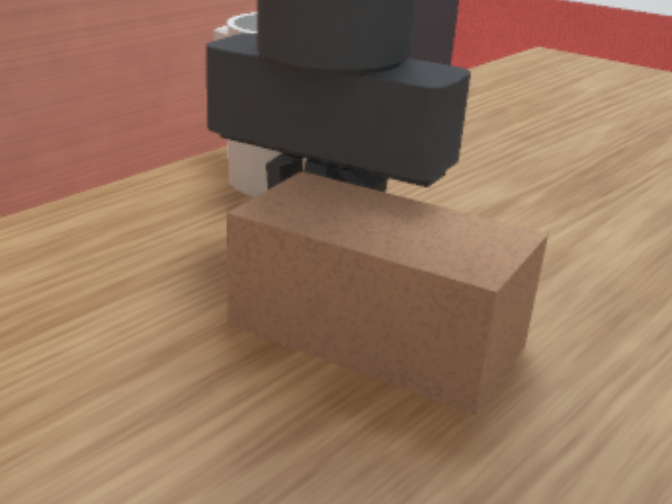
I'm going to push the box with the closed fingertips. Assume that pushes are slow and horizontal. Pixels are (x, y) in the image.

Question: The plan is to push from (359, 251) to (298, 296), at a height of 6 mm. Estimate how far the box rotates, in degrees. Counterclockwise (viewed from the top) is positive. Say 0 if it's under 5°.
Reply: 29
